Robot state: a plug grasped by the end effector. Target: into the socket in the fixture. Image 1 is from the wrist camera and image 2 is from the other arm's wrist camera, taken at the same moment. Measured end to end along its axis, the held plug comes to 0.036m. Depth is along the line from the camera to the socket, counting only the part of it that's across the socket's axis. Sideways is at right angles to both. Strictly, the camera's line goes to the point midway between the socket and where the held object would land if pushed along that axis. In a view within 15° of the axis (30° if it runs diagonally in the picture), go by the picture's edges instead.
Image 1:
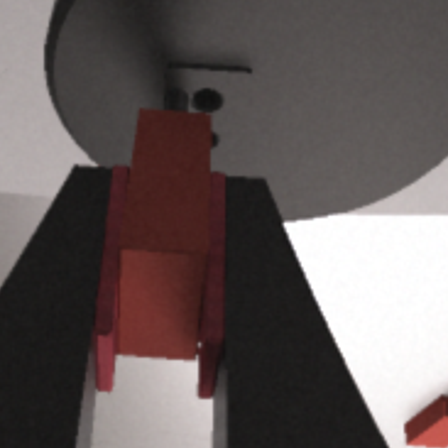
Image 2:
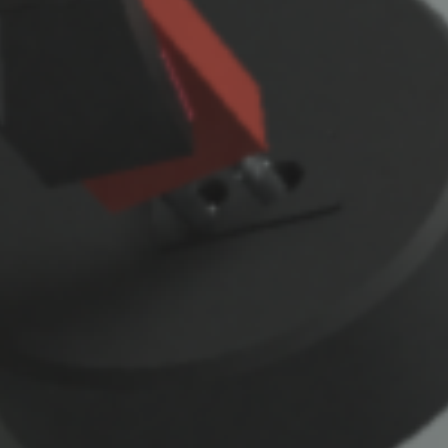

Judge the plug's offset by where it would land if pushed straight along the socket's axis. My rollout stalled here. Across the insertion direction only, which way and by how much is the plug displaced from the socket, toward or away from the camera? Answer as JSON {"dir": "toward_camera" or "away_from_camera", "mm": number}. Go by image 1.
{"dir": "toward_camera", "mm": 0.8}

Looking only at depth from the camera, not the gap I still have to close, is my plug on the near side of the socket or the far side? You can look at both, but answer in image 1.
It's on the near side.

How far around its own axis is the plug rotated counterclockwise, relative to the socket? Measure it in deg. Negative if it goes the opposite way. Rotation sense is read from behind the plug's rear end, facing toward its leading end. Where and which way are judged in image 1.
0

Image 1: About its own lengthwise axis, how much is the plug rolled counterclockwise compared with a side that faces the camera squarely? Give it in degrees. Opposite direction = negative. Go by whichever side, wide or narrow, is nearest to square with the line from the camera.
1

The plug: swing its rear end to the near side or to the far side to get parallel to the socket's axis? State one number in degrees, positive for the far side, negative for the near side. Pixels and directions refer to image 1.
13

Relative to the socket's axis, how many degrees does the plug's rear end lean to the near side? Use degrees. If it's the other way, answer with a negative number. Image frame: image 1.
13
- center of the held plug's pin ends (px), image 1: (175, 122)
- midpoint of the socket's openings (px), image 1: (204, 120)
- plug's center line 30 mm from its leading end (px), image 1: (162, 269)
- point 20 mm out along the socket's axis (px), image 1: (200, 235)
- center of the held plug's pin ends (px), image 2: (236, 207)
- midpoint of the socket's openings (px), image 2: (244, 186)
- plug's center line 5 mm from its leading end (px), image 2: (211, 179)
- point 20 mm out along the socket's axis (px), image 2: (184, 53)
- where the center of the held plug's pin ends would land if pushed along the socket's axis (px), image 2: (240, 215)
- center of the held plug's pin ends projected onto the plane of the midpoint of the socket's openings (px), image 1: (175, 114)

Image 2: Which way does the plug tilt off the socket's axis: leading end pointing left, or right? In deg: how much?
right, 13°
